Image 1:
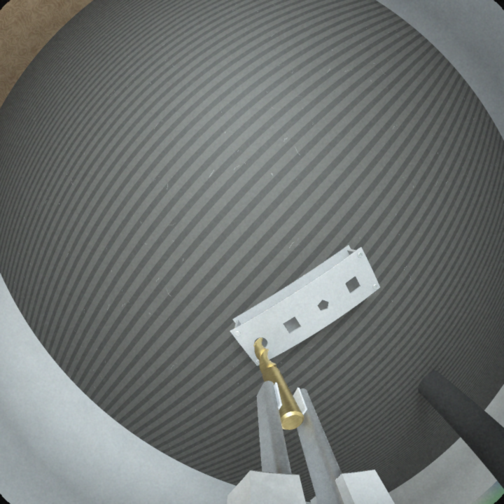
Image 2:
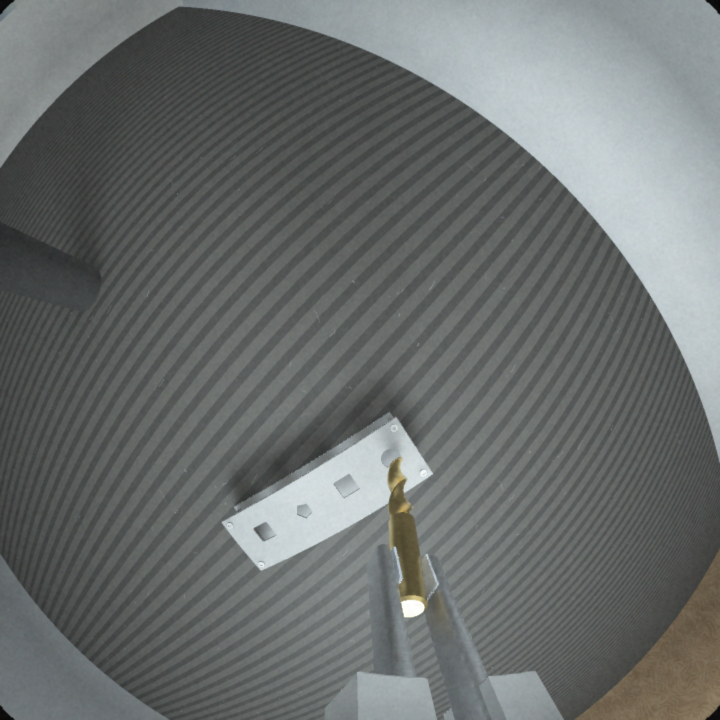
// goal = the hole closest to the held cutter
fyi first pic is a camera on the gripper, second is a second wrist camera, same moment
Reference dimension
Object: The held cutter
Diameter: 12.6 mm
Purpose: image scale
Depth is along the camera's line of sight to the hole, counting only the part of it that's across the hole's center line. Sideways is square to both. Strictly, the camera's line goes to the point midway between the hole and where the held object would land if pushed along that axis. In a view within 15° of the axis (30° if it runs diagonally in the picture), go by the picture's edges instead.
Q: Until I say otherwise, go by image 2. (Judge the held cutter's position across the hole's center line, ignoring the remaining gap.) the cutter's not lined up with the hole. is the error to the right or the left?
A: to the right
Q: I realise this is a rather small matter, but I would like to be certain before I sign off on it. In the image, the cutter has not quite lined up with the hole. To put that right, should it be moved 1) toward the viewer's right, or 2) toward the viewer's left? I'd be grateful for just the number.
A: 2
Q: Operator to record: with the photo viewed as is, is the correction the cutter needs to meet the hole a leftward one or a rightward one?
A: Leftward
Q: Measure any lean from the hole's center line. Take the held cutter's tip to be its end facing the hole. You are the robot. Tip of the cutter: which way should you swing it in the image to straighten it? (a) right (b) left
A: b
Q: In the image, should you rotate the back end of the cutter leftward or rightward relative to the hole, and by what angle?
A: Rightward, 10.3°
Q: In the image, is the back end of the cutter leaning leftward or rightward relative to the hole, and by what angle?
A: Leftward, 10.3°
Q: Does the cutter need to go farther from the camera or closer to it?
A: Closer to the camera, by 4.0 mm.
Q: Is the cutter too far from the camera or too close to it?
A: Too far from the camera, by 4.0 mm.
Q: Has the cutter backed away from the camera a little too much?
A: Yes
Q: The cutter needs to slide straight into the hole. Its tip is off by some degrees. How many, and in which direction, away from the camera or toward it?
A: 4.9 degrees, toward the camera.
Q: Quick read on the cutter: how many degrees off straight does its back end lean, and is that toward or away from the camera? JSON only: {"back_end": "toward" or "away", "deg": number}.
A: {"back_end": "away", "deg": 4.9}
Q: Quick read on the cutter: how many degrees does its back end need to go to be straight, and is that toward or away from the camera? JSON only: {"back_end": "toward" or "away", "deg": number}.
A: {"back_end": "toward", "deg": 4.9}
